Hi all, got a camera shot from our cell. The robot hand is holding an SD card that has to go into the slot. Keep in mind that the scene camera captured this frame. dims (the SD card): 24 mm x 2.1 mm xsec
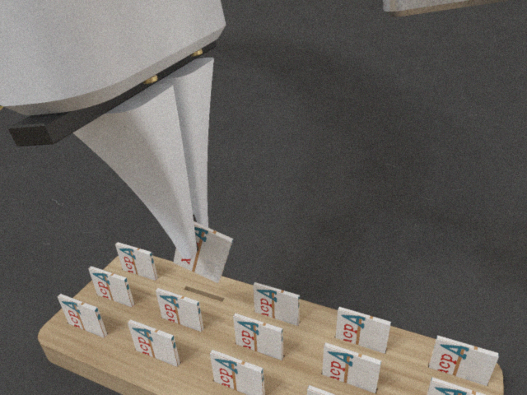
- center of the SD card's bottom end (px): (196, 271)
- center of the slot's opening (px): (203, 293)
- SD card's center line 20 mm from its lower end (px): (203, 246)
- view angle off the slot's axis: 45°
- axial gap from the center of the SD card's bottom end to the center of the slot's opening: 31.1 mm
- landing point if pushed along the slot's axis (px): (203, 315)
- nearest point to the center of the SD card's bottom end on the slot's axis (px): (197, 250)
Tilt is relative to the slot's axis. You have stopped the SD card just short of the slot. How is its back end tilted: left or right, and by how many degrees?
Right, 14°
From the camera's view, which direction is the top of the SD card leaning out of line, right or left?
Right
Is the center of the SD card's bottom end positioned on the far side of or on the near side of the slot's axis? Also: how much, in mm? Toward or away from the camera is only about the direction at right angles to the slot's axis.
15.8 mm to the near side
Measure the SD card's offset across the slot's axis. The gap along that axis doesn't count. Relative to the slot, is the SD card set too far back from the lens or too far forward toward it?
Too far forward toward the lens, 15.8 mm.
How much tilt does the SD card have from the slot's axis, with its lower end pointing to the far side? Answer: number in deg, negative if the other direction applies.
14
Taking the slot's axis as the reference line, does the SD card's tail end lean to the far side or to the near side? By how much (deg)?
14° to the near side
